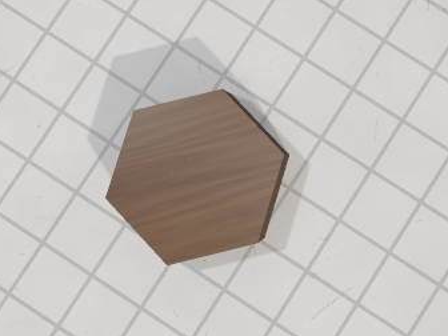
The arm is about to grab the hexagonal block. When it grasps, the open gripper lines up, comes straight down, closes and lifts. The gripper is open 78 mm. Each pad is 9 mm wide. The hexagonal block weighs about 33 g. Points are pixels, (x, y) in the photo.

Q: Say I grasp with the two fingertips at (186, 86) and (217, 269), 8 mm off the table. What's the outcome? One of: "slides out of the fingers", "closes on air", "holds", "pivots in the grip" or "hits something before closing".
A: holds
